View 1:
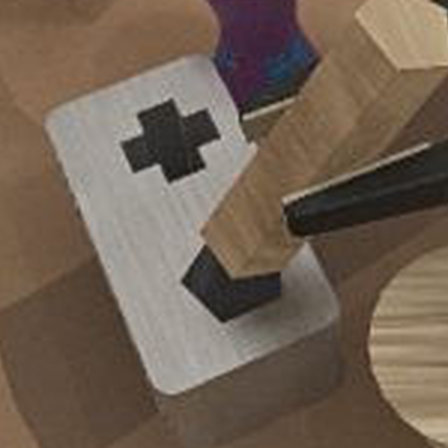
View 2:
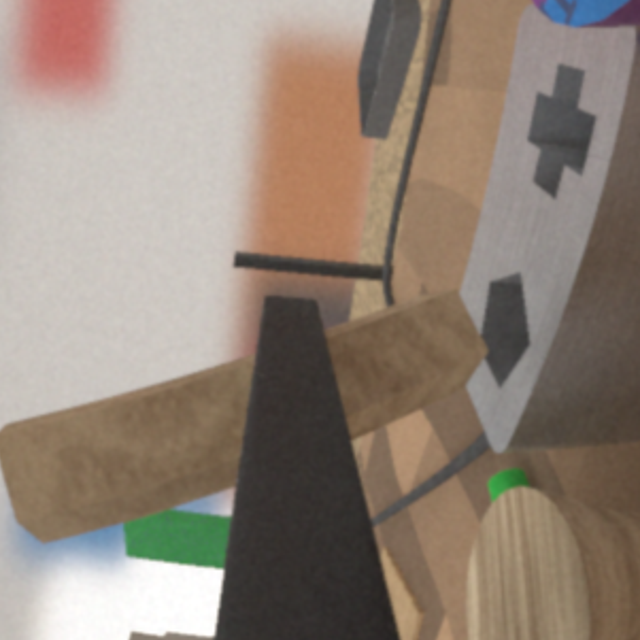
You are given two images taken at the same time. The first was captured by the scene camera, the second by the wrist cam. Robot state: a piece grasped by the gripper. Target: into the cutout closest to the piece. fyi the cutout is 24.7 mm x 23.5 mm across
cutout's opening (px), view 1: [235, 273]
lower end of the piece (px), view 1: [244, 239]
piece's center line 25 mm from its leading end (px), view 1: [288, 183]
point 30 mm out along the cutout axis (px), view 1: [220, 206]
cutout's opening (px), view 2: [502, 326]
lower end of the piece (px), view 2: [449, 335]
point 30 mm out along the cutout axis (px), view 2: [363, 319]
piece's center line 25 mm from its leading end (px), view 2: [339, 381]
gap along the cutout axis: 13.1 mm
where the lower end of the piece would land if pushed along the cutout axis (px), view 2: [509, 337]
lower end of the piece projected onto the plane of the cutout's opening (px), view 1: [250, 267]
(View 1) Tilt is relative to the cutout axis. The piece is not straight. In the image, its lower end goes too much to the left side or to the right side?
left
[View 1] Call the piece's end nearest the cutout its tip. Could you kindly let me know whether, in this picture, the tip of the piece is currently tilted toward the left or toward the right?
The tip is tilted toward the left.
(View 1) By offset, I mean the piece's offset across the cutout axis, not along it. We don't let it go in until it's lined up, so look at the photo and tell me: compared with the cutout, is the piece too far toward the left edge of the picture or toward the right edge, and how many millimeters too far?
Toward the right edge, 3.8 mm
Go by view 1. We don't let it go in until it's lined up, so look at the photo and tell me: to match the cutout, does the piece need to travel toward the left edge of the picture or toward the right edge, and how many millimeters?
Toward the left edge, 3.8 mm
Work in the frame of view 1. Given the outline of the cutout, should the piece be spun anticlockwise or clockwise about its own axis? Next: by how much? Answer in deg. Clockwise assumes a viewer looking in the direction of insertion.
anticlockwise, 2°
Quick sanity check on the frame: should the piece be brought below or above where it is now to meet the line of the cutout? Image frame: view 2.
Above
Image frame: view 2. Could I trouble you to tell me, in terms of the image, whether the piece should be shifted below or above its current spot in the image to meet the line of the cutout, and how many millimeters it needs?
Above, 2.2 mm
